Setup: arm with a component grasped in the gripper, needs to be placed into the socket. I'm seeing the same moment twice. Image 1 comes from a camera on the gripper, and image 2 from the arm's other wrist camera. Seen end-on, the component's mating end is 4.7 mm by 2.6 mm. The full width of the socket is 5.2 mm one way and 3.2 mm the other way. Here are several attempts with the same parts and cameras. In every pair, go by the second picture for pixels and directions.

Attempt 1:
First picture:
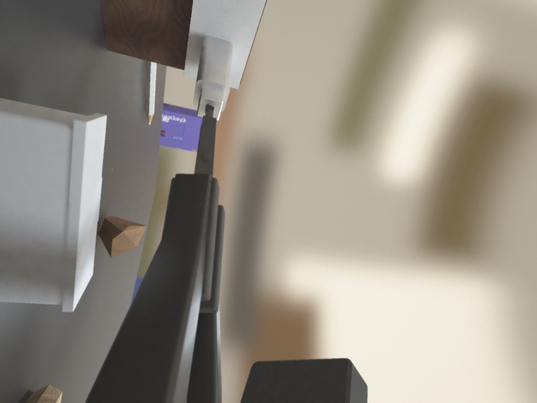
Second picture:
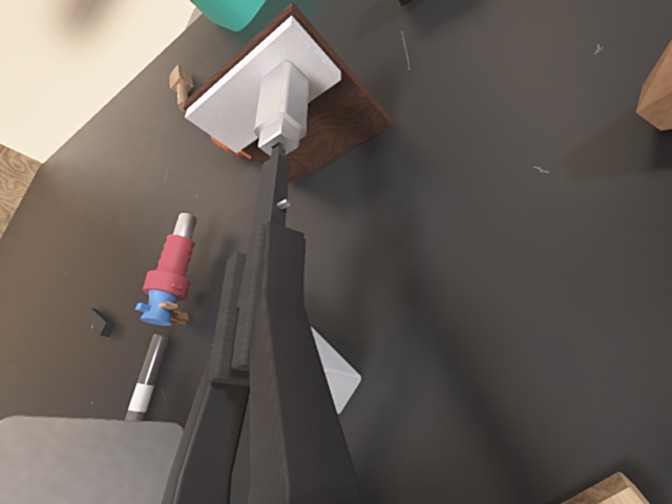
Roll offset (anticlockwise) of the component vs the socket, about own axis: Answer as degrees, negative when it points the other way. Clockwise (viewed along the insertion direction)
0
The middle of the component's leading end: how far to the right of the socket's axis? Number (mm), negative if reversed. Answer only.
0.0
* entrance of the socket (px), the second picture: [278, 147]
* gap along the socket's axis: 1.0 mm

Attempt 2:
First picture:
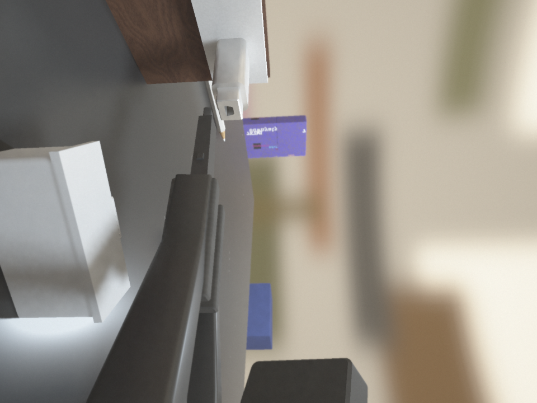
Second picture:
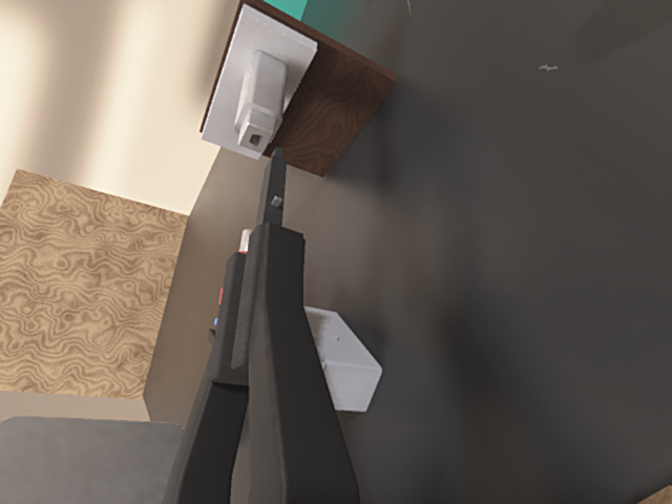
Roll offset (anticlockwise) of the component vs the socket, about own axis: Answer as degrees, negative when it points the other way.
+1
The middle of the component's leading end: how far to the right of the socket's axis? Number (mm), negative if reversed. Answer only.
+7.1
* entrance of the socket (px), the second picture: [255, 139]
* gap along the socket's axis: 0.2 mm

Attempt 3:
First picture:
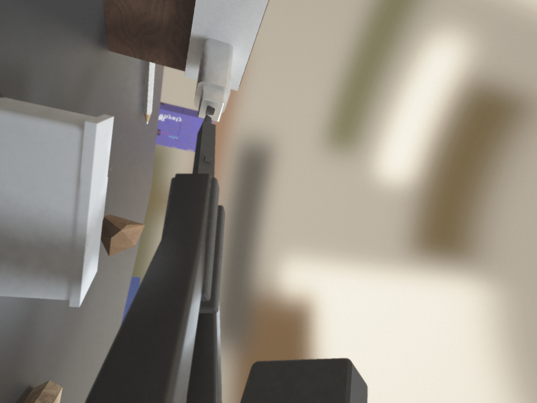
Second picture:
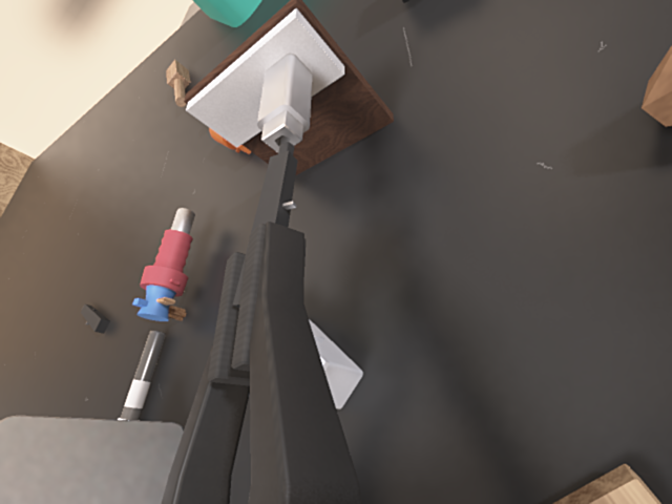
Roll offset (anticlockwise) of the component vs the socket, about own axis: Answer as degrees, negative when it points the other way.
-8
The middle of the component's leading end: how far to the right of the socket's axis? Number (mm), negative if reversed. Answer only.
+1.7
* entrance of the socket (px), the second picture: [281, 140]
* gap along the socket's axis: 2.5 mm

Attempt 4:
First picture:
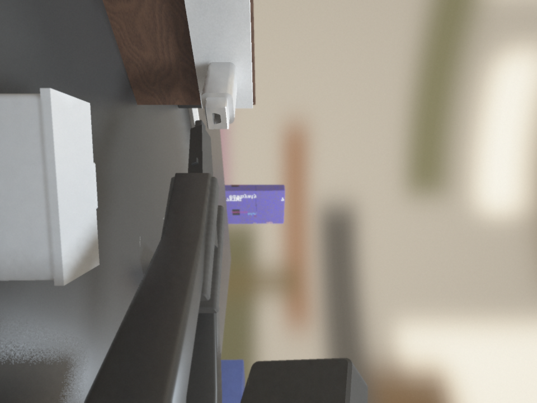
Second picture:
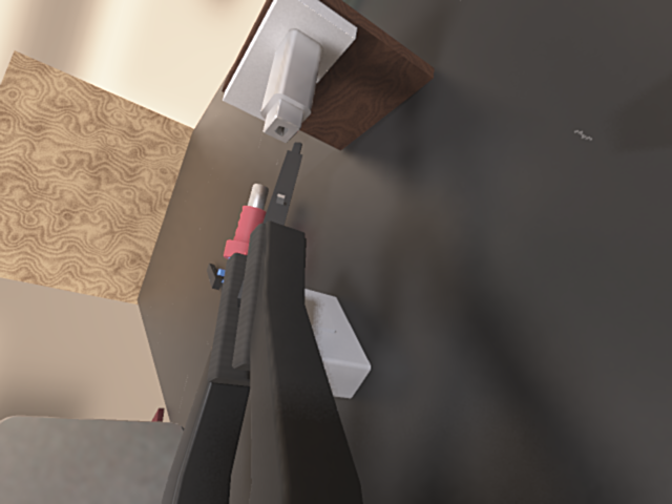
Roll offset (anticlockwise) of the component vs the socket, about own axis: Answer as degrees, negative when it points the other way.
+20
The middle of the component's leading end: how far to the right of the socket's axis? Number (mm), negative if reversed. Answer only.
+5.8
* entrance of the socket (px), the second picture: [281, 130]
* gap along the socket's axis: 2.5 mm

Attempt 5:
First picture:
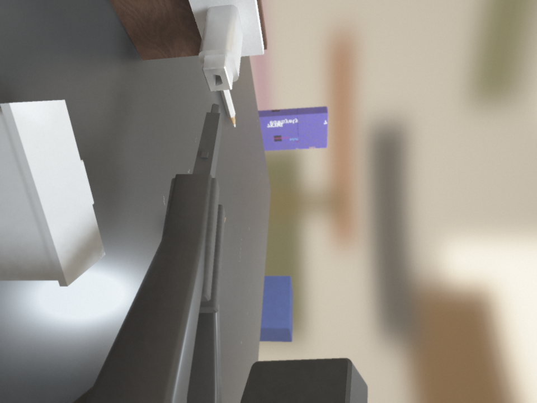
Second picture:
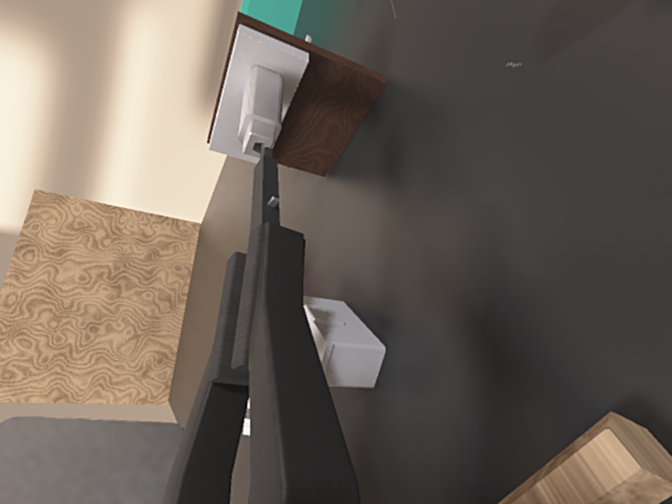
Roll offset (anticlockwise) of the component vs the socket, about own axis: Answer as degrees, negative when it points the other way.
-9
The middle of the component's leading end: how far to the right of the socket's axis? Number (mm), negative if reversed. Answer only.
+2.5
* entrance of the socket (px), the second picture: [258, 147]
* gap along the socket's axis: 6.7 mm

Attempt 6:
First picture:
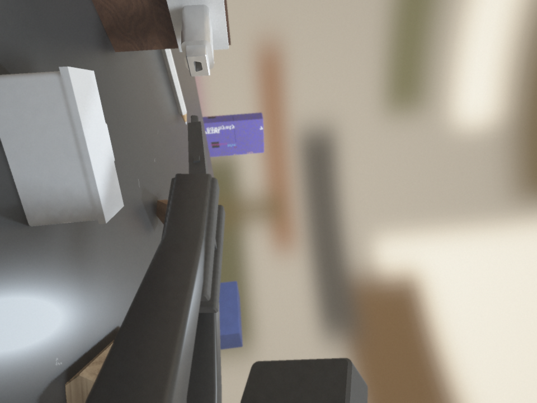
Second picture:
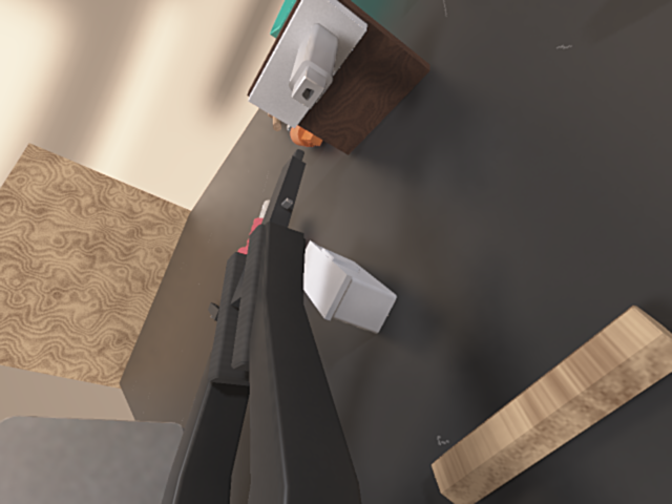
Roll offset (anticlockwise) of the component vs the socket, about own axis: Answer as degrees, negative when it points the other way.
0
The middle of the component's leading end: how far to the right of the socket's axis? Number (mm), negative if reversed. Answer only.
+1.4
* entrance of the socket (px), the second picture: [307, 93]
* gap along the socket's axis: 29.3 mm
